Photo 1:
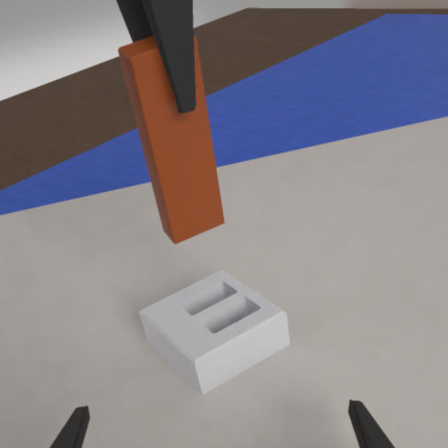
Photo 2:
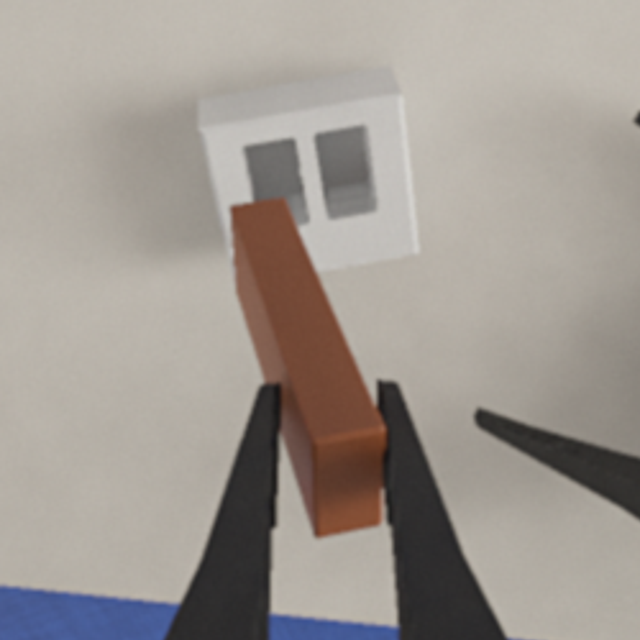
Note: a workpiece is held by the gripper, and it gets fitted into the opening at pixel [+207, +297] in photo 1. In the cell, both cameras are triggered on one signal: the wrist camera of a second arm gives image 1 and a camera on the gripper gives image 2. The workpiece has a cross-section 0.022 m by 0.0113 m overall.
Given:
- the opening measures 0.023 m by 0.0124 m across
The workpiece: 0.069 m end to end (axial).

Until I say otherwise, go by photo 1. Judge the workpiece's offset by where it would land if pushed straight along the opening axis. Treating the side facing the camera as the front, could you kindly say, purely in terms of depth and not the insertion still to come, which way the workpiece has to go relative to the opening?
Toward the front
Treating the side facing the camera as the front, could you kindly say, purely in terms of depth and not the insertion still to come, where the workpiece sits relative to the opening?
Behind it
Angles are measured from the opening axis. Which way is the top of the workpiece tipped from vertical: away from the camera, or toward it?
toward
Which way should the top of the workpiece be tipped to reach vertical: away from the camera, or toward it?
away
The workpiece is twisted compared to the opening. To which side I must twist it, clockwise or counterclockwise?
Counterclockwise
